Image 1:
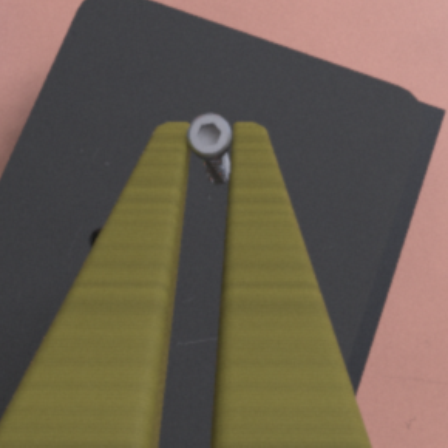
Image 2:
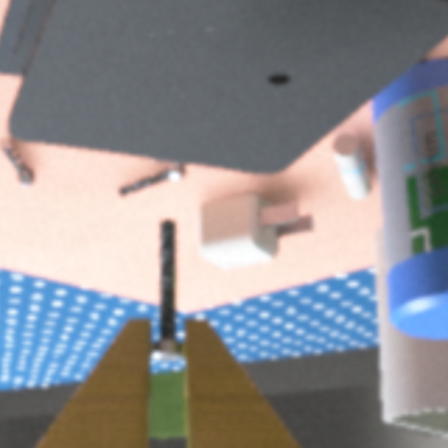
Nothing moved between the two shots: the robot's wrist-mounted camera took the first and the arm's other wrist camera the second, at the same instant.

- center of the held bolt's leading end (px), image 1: (219, 173)
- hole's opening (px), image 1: (101, 240)
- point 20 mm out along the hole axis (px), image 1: (84, 225)
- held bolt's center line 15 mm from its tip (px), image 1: (214, 154)
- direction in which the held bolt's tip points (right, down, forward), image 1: [-0.01, 0.36, 0.93]
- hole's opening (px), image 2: (279, 79)
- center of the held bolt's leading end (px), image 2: (168, 221)
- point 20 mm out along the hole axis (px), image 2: (284, 164)
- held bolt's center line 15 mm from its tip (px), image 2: (168, 292)
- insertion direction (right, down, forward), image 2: [0.00, -0.98, 0.22]
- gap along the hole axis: 30.0 mm
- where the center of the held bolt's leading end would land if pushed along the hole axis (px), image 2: (168, 94)
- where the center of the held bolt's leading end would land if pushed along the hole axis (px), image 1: (227, 203)
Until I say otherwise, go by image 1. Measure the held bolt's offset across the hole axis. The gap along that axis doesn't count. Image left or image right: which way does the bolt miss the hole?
Image right
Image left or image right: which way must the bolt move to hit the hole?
Image left
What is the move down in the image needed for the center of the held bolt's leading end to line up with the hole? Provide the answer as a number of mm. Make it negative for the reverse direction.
7.0
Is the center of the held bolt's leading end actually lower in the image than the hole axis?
no
